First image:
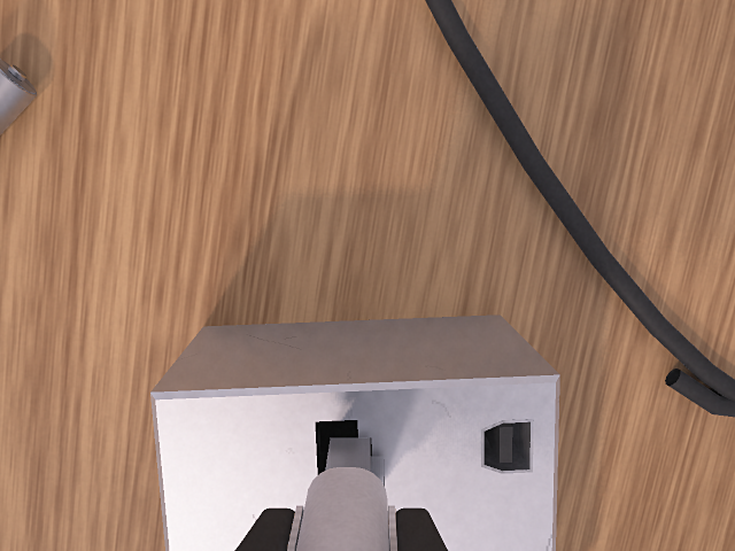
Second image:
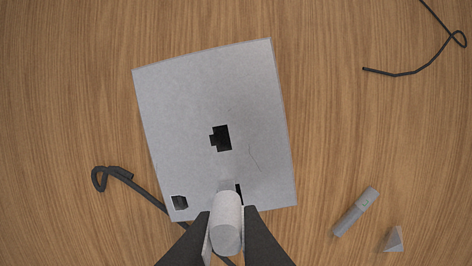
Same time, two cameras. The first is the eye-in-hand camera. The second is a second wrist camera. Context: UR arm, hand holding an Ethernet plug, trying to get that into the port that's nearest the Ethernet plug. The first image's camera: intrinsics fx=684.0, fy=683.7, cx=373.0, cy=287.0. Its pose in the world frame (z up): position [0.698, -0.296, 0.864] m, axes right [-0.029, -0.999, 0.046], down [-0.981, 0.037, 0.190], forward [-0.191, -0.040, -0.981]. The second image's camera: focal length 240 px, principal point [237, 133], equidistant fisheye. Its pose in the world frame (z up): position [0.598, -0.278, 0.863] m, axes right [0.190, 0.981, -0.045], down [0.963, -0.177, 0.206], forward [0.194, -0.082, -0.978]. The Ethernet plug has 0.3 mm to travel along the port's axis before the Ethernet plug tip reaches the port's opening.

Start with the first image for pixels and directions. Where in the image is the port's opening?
[337, 454]
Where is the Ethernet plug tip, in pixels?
[350, 469]
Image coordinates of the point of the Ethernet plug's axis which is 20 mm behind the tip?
[345, 535]
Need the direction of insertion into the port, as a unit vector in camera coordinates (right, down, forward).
[-0.05, -0.19, 0.98]
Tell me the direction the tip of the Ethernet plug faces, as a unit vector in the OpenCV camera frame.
[0.00, -0.19, 0.98]
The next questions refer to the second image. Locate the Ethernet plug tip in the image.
[229, 191]
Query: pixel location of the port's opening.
[234, 195]
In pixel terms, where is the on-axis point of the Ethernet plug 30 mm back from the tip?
[226, 225]
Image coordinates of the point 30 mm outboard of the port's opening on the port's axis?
[230, 230]
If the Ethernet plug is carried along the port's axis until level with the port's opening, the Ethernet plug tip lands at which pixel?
[229, 191]
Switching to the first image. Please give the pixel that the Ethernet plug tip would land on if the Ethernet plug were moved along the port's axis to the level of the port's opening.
[350, 468]
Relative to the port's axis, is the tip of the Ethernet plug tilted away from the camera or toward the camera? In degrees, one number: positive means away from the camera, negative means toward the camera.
-0.3
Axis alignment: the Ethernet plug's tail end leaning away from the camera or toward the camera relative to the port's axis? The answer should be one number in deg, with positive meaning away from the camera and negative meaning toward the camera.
0.3
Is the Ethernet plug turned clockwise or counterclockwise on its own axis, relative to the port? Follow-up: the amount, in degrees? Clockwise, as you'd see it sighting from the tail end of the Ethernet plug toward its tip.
Clockwise, 1.7 degrees
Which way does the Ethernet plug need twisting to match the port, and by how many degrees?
Counterclockwise, 1.7°
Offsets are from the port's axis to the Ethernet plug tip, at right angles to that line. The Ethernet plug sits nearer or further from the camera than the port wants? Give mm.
Further, 3 mm.
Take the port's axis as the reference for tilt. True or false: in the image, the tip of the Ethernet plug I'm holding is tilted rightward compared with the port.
True
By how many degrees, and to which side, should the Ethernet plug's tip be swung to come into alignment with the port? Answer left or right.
2.6 degrees, left
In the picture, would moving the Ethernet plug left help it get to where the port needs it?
Yes
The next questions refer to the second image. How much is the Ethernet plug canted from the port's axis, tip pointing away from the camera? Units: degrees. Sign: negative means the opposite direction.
1.0
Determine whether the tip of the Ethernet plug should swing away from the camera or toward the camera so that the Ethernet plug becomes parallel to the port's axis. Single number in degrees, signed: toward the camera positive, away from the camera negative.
1.0
